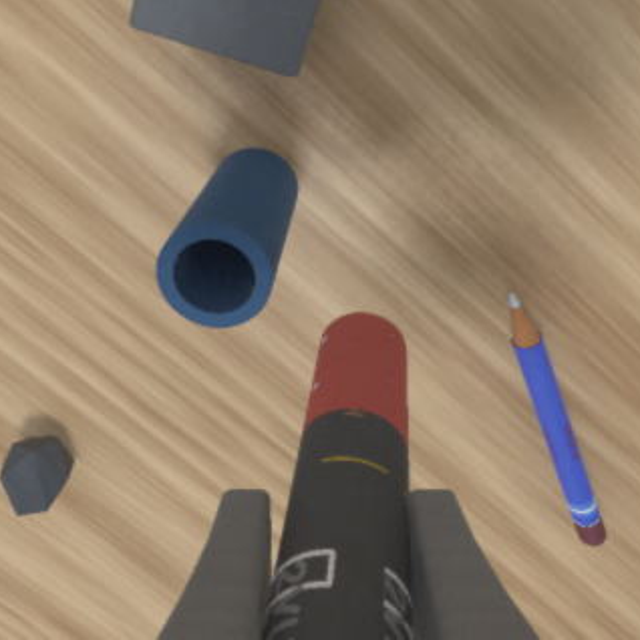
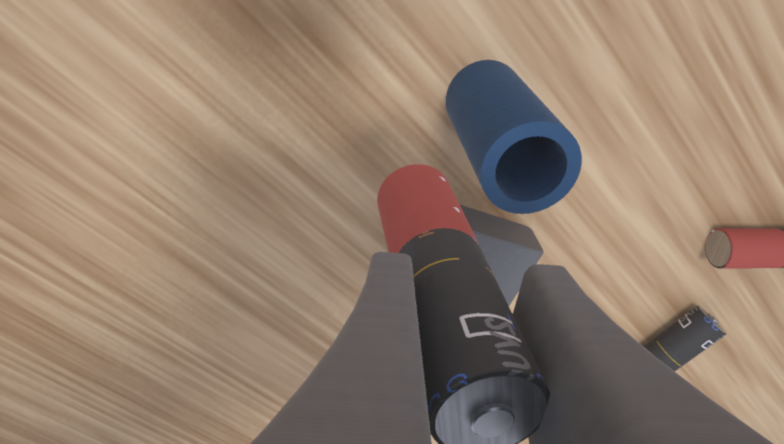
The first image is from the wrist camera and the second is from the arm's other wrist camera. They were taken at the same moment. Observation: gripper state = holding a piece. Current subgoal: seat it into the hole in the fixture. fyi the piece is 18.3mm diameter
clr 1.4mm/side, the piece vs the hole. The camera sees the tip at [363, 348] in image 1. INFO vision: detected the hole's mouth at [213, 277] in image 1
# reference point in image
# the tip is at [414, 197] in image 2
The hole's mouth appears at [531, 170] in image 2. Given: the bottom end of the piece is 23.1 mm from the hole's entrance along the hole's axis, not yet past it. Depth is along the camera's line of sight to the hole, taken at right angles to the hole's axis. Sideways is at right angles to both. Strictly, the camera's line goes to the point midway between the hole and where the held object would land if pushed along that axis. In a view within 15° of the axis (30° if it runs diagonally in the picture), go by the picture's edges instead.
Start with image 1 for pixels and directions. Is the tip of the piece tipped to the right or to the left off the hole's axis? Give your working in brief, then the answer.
Tip at [363, 348]
50 mm back along its center line: [342, 578]
If it were straight, that would be at [361, 578]
The difference has a component of 18.4 px to the left
At about 7.49 px/mm, that's 18.4 / 7.49 = 2.5 mm
Its back end leans asin(2.5 / 50) = 3° that way, so its tip points to the right
So: right
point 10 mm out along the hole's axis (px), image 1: [203, 298]
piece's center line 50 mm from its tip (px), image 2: [465, 342]
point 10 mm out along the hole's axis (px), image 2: [542, 186]
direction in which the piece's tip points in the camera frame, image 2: [-0.14, -0.52, 0.84]
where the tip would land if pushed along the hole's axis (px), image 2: [404, 156]
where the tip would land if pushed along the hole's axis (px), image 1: [363, 291]
